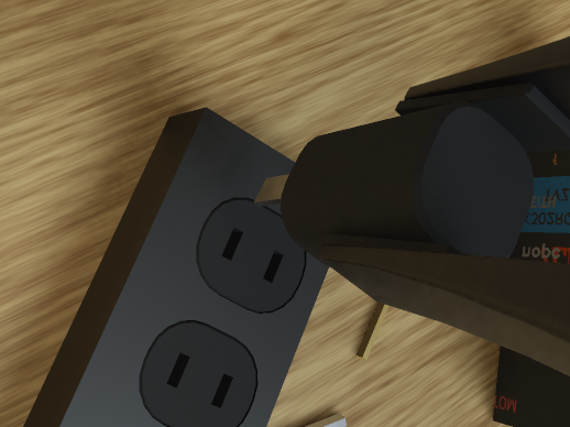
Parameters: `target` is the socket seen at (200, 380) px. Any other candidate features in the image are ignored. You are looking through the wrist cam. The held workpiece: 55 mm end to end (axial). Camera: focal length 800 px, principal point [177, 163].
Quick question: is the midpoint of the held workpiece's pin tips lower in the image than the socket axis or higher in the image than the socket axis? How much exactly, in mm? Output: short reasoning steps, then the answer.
Leading end at [282, 208], socket at [200, 380]
Gap along the axis ≈ 19.5 mm
Pushed straight in, it lands at [238, 209]
Its miss has a component of 175.6 px toward the top of the picture
Scale that way ≈ 4.28 px/mm
Offset = 175.6 / 4.28 = 41.0 mm
=> 41.0 mm higher

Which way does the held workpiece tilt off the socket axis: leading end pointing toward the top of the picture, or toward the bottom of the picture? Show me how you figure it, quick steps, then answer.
Leading end at [282, 208]
50 mm back along its center line: [456, 187]
If it were straight, that would be at [451, 205]
The difference has a component of 19.5 px toward the top of the picture
At about 6.07 px/mm, that's 19.5 / 6.07 = 3.2 mm
Its tail end leans asin(3.2 / 50) = 4° that way, so its leading end points toward the bottom of the picture
=> down

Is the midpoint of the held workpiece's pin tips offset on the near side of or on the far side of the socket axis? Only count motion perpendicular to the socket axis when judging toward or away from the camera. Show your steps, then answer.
Leading end at [282, 208], socket at [200, 380]
Gap along the axis ≈ 19.5 mm
Pushed straight in, it lands at [238, 209]
Its miss has a component of 8.3 px to the far side
Scale that way ≈ 3.73 px/mm
Offset = 8.3 / 3.73 = 2.2 mm
=> far side

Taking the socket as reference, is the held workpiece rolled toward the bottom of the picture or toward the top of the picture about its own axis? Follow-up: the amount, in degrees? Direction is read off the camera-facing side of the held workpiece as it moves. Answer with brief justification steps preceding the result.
Across its leading end, its midline runs from [276, 220] to [288, 196]
Matched to the socket, that would run from [278, 221] to [287, 195]
So it's rolled about 6° toward the top of the picture
=> 6° up

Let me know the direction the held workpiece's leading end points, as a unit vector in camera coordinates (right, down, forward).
[-0.45, 0.12, 0.89]

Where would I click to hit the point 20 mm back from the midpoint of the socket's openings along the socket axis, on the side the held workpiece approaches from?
[243, 398]

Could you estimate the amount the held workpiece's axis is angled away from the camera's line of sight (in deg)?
35
